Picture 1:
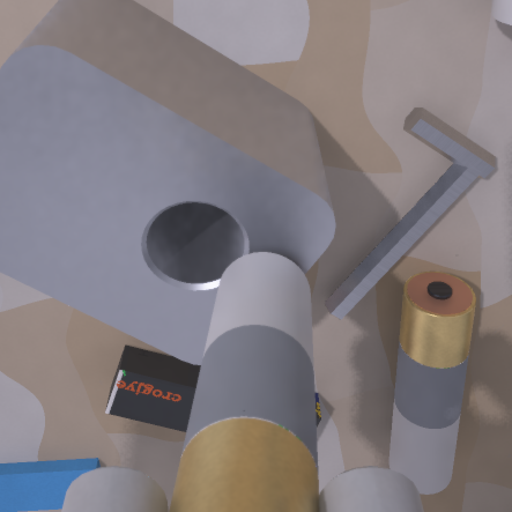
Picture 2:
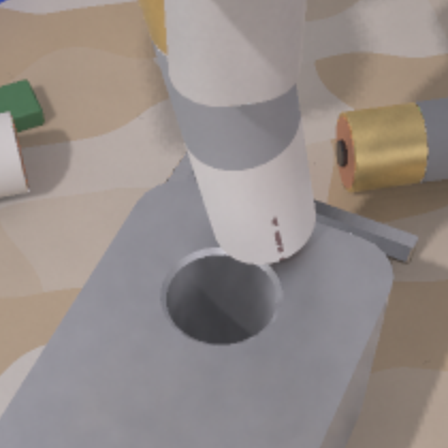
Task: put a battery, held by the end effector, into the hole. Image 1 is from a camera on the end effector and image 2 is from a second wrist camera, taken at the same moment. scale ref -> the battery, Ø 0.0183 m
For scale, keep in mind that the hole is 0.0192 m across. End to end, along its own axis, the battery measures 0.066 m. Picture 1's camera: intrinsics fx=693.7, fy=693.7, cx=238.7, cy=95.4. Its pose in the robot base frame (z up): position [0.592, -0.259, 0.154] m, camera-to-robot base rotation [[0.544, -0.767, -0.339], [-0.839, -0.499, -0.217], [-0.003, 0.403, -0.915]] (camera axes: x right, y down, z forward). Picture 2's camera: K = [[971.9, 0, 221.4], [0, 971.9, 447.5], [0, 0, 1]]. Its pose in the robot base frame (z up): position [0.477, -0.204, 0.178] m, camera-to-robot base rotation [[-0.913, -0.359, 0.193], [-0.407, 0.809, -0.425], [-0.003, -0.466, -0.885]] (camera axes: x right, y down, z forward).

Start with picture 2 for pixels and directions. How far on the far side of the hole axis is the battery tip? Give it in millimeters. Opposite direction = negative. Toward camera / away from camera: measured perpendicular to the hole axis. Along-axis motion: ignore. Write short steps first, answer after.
Picture 2: tip at (264, 221), hole at (221, 295)
Picture 1: tip at (264, 293), hole at (195, 247)
Let g be the gap along the axis, d the offset away from picture 2's camera, and s the offset to the right in picture 2
s ≈ 7.1 mm
In picture 2 it looks 12.9 mm out along the axis: 0.6 g + 0.8 d - 0.03 s = 12.9
In picture 1 it looks 14.5 mm across the axis (right is positive): 1.0 d - 0.08 s = 14.5
Solving: g = 1.8 mm, d = 15.1 mm
Final answer: 15.1
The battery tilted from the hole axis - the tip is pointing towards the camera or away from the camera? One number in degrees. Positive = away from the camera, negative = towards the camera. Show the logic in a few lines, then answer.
If it were straight, the battery would be seen about 41° from end-on
It's seen about 35° from end-on
Its tail end leans 41 - 35 = 6° towards the camera, so its tip points away from the camera
Final answer: 6
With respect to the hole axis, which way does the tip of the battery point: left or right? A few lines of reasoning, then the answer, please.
Tip at (264, 221)
20 mm back along its center line: (247, 148)
If it were straight, that would be at (268, 136)
The difference has a component of 21.4 px left
At about 6.3 px/mm, that's 21.4 / 6.3 = 3.4 mm
Its tail end leans asin(3.4 / 20) = 10° that way, so its tip points right
Final answer: Right
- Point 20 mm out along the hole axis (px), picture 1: (188, 318)
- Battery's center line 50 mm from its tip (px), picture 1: (246, 490)
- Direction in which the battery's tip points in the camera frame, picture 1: [0.08, -0.22, 0.97]
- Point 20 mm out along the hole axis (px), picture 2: (221, 216)
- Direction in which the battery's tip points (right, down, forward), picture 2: [0.18, 0.36, 0.91]
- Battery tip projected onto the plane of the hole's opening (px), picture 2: (263, 227)
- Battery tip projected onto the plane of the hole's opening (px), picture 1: (263, 287)
